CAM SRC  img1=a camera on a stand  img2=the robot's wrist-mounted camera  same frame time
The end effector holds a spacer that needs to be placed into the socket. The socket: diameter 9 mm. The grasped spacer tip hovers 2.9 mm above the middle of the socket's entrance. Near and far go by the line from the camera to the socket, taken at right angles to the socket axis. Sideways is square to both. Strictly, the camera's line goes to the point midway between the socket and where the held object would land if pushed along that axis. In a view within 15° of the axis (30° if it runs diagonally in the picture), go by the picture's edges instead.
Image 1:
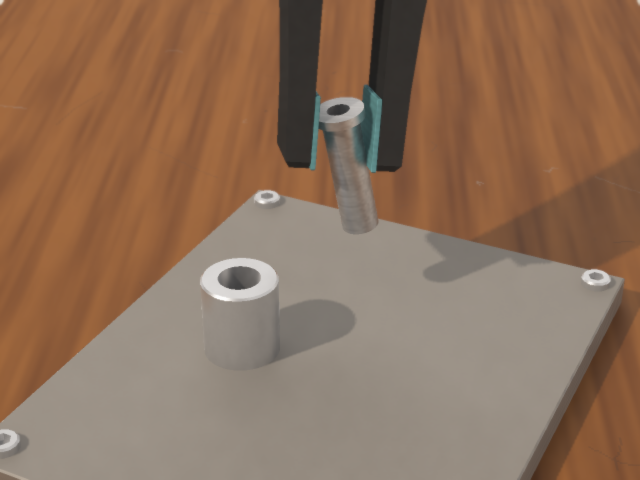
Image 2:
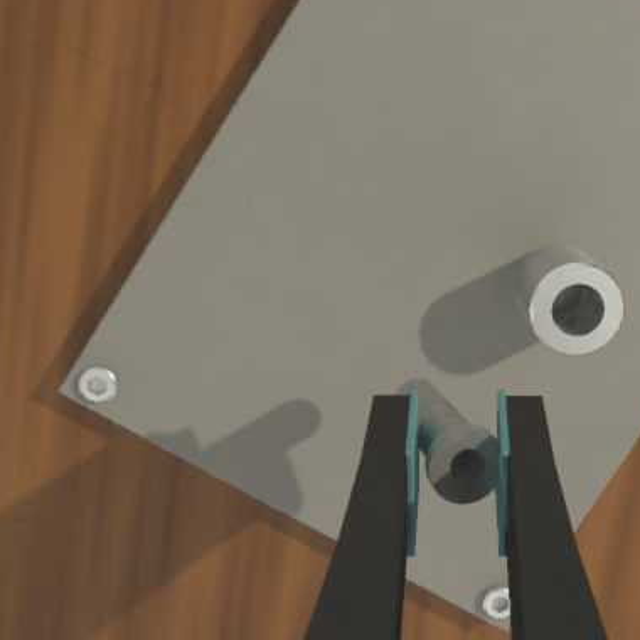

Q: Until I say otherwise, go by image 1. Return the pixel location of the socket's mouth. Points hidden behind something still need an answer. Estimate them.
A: [239, 277]

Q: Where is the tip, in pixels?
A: [360, 223]

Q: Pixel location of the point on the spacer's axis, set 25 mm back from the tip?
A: [340, 123]

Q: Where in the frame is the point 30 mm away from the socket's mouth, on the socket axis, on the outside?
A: [234, 147]

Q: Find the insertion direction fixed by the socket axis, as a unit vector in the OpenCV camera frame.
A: [0.00, 0.86, 0.52]

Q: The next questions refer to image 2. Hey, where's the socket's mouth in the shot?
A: [578, 310]

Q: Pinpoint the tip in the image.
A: [417, 401]

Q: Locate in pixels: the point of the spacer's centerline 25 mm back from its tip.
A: [460, 457]

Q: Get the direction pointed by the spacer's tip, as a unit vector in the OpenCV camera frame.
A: [-0.29, -0.14, 0.95]

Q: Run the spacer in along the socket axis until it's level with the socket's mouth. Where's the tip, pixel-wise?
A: [416, 395]

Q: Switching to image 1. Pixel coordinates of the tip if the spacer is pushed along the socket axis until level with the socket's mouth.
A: [360, 235]

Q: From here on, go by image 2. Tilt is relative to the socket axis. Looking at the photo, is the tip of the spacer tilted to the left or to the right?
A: To the left.

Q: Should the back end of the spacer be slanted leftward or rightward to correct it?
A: It should be slanted leftward.

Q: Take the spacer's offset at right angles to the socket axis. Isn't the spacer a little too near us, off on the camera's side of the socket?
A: No

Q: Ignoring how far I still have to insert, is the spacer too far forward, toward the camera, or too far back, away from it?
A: It's too far back.
